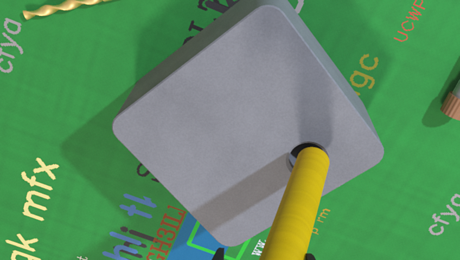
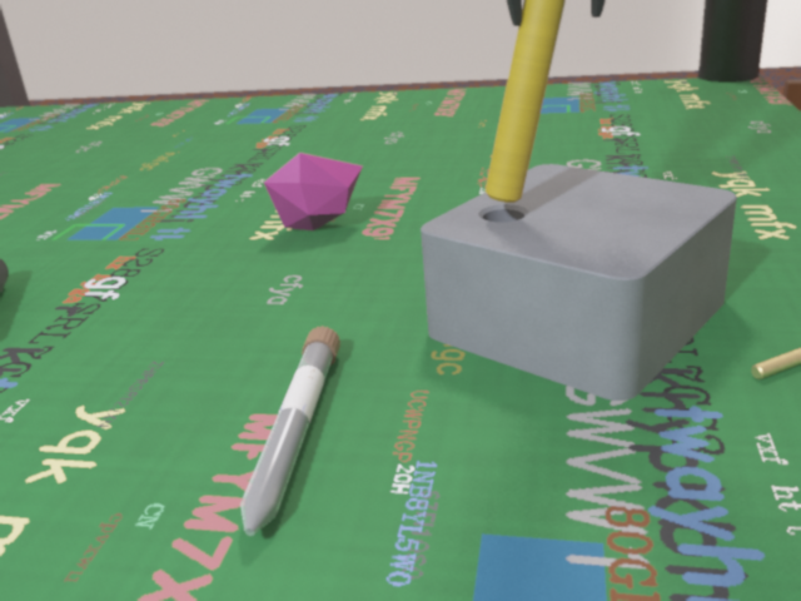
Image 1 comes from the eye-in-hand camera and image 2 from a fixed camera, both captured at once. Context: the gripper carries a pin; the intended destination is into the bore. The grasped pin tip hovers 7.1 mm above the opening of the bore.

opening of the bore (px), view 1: (307, 160)
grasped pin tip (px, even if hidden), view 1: (313, 159)
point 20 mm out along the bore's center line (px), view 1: (311, 187)
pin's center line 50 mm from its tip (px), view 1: (288, 240)
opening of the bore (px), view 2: (503, 213)
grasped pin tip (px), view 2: (502, 198)
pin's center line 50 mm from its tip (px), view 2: (534, 47)
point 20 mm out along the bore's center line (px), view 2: (502, 157)
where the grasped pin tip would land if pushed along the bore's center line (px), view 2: (502, 218)
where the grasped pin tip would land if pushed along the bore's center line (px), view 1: (312, 150)
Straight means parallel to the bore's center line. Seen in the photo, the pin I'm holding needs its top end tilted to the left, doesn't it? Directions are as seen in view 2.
Yes
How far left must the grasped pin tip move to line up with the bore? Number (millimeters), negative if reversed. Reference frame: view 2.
-0.2
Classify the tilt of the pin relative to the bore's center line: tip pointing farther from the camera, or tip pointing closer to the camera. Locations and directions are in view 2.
closer
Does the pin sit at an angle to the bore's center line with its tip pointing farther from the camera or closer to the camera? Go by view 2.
closer
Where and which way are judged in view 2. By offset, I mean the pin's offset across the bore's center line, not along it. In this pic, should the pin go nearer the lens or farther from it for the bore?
Farther
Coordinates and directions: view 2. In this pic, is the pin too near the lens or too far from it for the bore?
Too near
